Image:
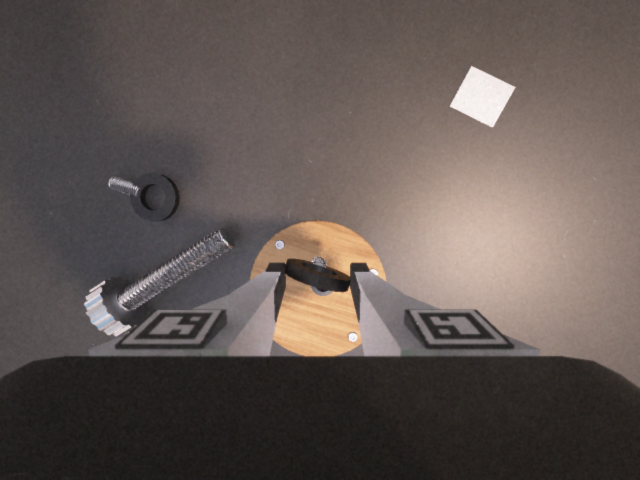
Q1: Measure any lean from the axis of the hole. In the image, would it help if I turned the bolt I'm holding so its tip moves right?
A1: Yes

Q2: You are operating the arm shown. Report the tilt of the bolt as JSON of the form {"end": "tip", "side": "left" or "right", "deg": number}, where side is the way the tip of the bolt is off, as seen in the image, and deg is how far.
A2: {"end": "tip", "side": "left", "deg": 5.9}

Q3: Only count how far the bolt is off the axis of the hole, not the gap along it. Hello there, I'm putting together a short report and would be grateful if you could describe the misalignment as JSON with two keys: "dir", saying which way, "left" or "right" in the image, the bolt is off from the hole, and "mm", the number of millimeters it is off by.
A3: {"dir": "left", "mm": 1.5}

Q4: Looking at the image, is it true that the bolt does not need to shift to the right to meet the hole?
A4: No

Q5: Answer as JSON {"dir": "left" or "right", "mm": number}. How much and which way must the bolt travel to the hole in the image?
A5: {"dir": "right", "mm": 1.5}

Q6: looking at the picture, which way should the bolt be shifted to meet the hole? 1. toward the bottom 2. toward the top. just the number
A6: 1

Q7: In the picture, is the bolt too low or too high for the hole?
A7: It's too high in the picture.
